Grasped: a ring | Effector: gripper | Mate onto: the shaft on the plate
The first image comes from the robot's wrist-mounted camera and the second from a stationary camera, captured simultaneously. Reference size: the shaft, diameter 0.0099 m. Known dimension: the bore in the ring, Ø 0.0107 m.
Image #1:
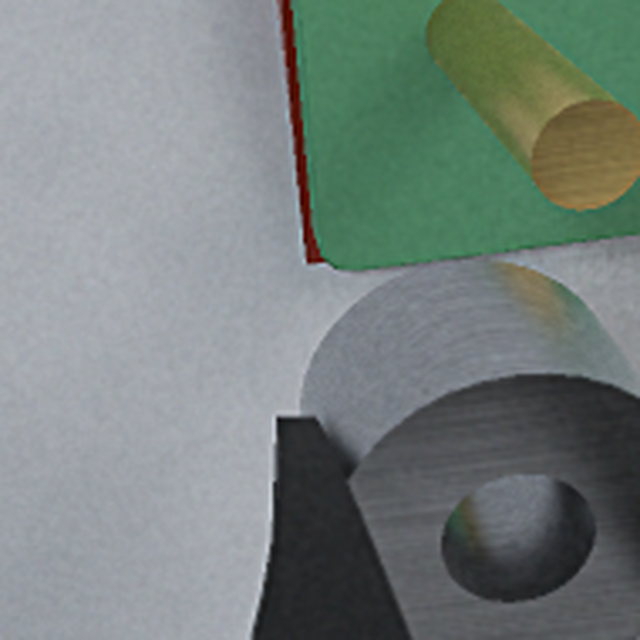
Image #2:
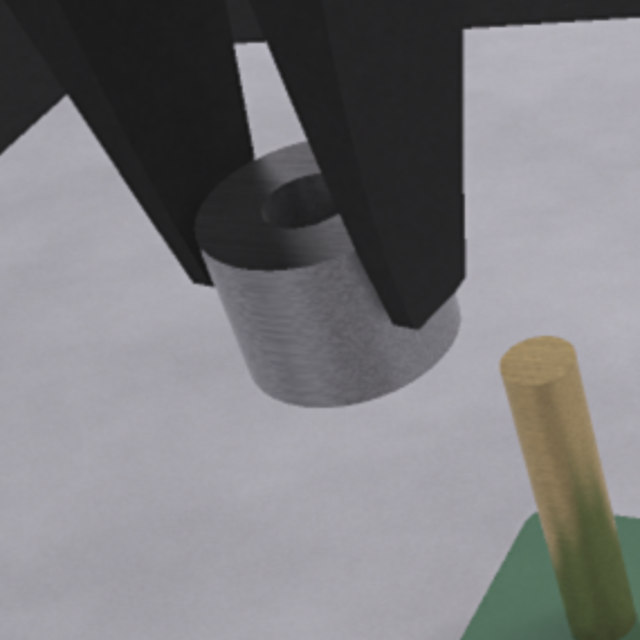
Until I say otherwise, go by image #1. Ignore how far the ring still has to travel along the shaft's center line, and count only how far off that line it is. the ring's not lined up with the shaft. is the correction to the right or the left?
to the right
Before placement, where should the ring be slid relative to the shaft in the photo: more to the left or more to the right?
It should be slid more to the right.
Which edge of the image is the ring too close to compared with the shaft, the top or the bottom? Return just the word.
bottom
